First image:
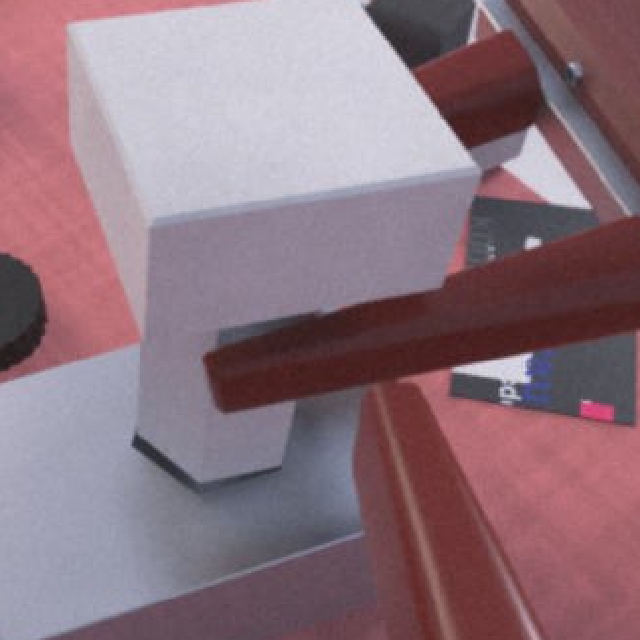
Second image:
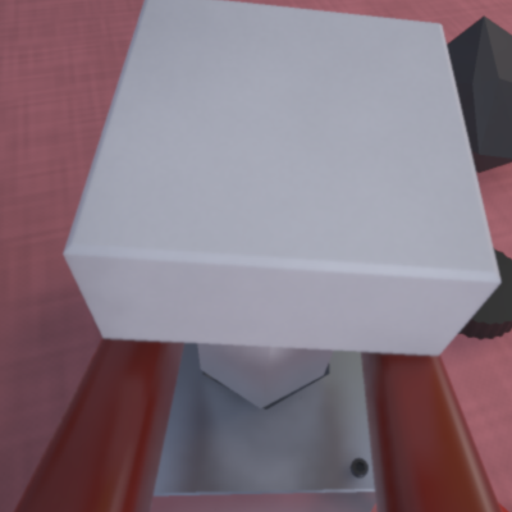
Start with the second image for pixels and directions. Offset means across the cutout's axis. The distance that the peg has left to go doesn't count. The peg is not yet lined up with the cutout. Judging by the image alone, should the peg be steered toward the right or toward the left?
Toward the right
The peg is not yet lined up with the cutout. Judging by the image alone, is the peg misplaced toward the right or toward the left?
Toward the left
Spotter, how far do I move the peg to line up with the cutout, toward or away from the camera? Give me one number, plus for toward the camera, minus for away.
-0.8 mm
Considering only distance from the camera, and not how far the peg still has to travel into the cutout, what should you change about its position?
Move it farther from the camera
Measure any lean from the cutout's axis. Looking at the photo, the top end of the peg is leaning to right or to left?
right
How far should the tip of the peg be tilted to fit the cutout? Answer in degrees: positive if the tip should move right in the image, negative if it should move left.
+3°
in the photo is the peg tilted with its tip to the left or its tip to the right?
left
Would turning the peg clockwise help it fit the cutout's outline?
No.
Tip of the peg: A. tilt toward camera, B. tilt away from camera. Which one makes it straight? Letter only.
A
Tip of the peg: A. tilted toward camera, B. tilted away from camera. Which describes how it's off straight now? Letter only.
B
